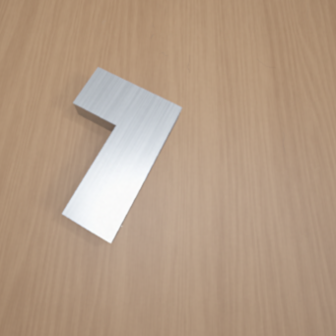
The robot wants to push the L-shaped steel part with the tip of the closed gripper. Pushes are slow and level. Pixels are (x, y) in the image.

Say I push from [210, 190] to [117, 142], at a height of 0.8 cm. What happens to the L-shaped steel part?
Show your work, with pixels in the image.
In the image, it goes mostly left.
The center of mass is at [122, 143].
The push's line passes through the center of mass.
Pushing left, through the center of mass, slides it with almost no turn.
Answer: It slides along with almost no turn.
